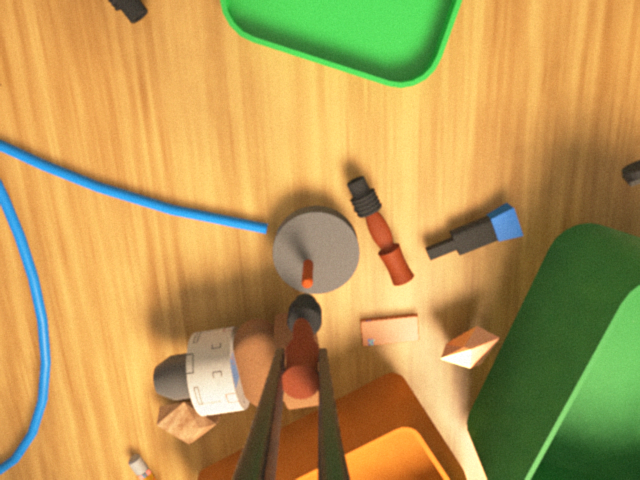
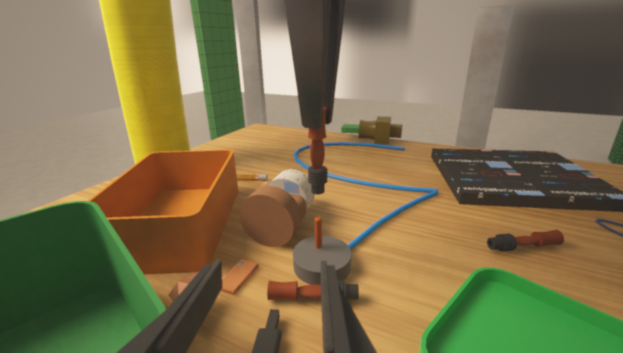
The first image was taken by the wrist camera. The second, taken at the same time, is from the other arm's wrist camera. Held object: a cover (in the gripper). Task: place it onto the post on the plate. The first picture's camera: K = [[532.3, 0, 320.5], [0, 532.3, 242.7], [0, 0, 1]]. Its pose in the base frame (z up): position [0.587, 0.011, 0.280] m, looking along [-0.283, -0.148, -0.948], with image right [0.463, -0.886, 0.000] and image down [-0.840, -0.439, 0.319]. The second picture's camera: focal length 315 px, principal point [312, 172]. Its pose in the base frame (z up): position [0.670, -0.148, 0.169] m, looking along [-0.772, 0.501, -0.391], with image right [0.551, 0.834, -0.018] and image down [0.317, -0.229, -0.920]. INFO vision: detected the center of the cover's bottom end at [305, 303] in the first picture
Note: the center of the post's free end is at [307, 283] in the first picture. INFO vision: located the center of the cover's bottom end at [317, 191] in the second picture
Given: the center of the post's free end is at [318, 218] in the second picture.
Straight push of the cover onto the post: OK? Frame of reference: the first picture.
Yes. It's lined up and straight, so push it straight on.
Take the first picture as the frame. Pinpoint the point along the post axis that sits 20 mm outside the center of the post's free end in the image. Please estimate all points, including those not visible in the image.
[305, 300]
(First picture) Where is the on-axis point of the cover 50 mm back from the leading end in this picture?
[301, 363]
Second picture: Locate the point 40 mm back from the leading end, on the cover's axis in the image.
[317, 140]
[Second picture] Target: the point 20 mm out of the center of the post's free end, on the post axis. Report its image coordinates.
[317, 195]
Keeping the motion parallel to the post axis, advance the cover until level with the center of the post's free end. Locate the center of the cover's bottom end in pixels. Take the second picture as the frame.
[318, 218]
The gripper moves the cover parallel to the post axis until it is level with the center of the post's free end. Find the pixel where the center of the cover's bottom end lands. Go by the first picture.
[307, 283]
